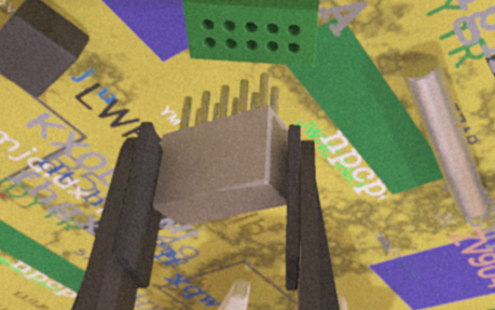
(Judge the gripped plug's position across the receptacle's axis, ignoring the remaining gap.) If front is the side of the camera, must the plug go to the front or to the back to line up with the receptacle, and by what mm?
To the front, 8.6 mm.
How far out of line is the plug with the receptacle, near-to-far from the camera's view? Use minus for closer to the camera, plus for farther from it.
+8.6 mm
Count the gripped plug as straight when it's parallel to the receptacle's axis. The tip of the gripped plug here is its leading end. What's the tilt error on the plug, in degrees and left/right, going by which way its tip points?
5.9° left
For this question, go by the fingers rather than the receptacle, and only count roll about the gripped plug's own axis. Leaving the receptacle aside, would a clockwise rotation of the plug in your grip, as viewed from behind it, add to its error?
No
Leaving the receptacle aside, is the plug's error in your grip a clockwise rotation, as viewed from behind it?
No
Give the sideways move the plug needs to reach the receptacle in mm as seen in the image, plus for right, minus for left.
+1.5 mm
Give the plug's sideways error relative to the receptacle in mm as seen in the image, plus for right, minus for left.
-1.5 mm
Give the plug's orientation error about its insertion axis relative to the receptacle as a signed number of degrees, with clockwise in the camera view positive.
-26.1°
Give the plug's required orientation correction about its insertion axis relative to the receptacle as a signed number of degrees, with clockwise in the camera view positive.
26.1°
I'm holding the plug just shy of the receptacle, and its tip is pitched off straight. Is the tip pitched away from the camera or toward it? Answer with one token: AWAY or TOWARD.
TOWARD
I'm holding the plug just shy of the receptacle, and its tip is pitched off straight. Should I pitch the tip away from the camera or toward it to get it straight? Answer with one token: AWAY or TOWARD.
AWAY
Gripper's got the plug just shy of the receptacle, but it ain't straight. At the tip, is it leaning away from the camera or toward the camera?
Toward
